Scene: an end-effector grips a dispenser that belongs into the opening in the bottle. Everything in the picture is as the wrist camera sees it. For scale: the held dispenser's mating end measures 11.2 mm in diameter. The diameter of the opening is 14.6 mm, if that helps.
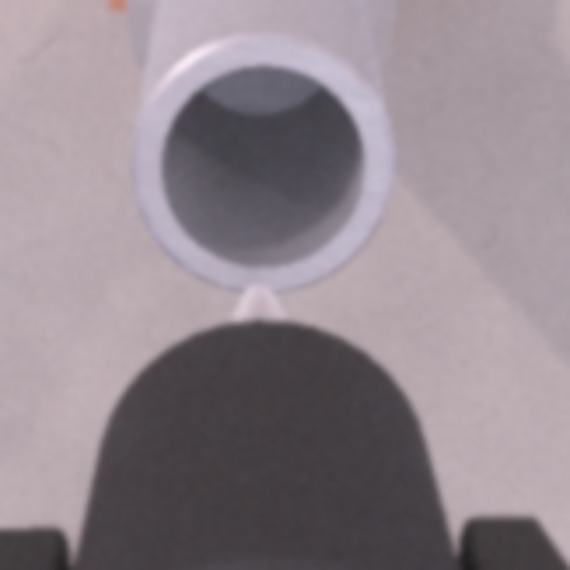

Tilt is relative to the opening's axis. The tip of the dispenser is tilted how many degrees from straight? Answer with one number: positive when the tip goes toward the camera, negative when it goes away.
-6.3°
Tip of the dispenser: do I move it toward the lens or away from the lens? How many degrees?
Toward the lens, 6.3°
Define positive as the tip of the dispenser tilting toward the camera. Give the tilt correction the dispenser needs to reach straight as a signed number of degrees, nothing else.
6.3
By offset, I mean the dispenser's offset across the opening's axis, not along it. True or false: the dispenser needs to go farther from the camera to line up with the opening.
False
